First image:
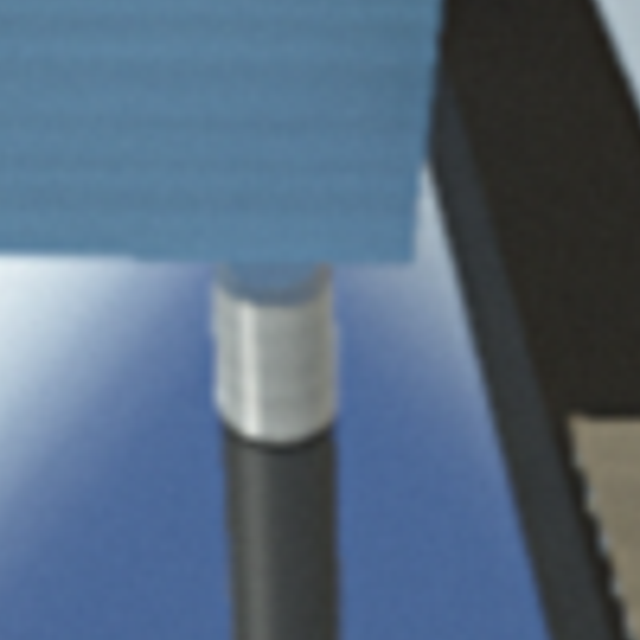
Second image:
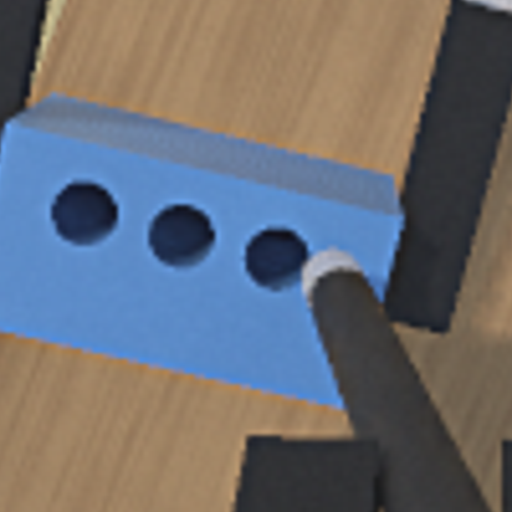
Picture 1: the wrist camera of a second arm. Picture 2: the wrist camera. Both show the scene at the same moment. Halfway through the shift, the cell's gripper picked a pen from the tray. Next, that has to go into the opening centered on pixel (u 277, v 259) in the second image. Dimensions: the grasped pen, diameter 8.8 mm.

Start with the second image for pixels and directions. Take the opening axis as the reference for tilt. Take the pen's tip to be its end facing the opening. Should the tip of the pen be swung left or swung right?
It should be swung right.
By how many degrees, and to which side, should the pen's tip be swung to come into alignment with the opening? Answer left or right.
5.1 degrees, right
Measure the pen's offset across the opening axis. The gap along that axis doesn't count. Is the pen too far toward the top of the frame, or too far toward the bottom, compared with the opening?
Too far toward the bottom
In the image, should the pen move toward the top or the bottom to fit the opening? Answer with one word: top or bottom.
top
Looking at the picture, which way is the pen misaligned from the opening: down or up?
Down
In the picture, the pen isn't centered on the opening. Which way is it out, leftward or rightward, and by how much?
Rightward, 7.9 mm
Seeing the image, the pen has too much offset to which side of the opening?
The right
